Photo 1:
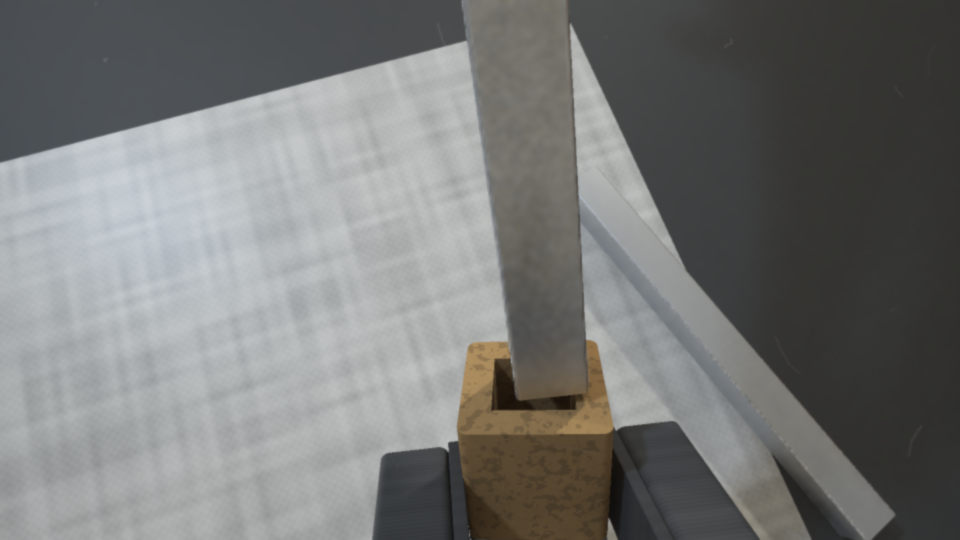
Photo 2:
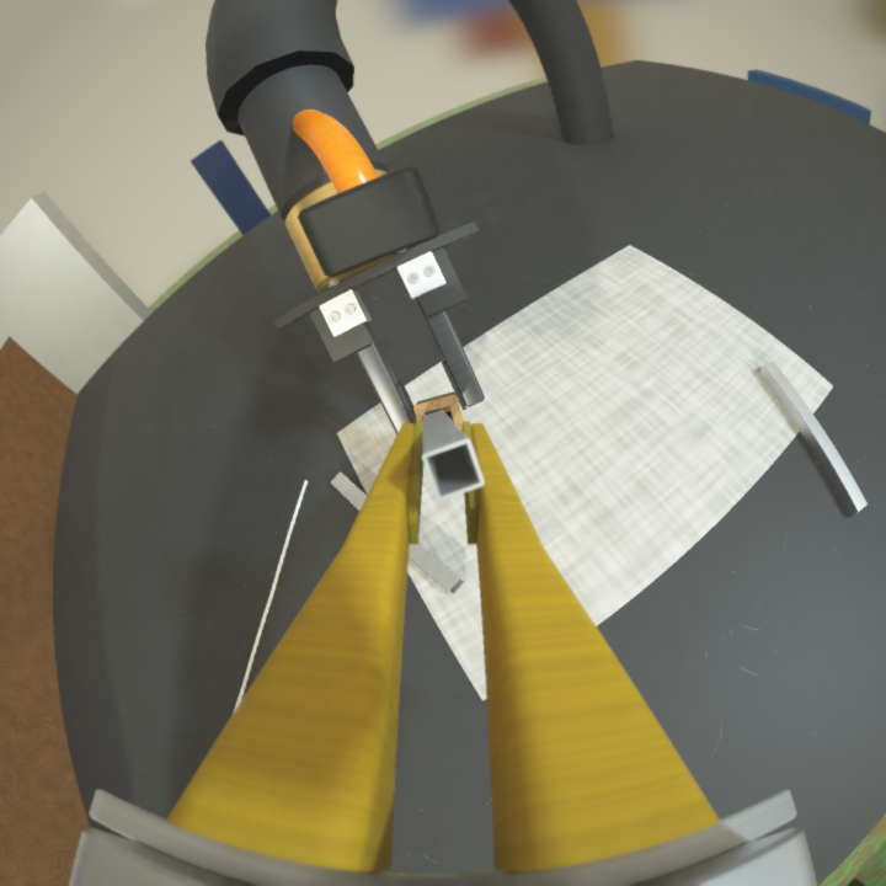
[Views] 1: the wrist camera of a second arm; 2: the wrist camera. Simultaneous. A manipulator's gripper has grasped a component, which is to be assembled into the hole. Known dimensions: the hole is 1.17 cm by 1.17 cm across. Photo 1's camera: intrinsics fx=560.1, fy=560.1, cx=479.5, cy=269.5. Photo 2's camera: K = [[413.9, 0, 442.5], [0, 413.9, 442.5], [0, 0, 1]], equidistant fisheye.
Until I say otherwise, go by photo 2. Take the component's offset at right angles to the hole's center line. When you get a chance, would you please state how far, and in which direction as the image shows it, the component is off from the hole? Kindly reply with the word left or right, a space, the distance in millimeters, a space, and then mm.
left 2.2 mm
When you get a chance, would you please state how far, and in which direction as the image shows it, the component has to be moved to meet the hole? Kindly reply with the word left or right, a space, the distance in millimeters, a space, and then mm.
right 2.2 mm
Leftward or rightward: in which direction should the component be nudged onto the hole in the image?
Rightward
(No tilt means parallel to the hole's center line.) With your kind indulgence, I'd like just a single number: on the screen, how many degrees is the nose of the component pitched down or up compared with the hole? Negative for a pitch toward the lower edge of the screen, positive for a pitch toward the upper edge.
-3°
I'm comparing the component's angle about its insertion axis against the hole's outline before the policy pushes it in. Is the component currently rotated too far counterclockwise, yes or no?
Yes.
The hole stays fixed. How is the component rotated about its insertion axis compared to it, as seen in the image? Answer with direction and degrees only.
counterclockwise 4 degrees
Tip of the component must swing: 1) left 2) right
2
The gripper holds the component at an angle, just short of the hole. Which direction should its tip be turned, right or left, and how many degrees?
Right, 3 degrees
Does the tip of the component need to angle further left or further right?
Further right
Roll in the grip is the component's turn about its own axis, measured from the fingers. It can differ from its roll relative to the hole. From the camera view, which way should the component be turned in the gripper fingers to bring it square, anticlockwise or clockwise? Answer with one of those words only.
clockwise
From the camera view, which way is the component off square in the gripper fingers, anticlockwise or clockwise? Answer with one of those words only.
anticlockwise
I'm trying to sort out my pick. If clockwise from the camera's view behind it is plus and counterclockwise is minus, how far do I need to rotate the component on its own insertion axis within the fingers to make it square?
19°
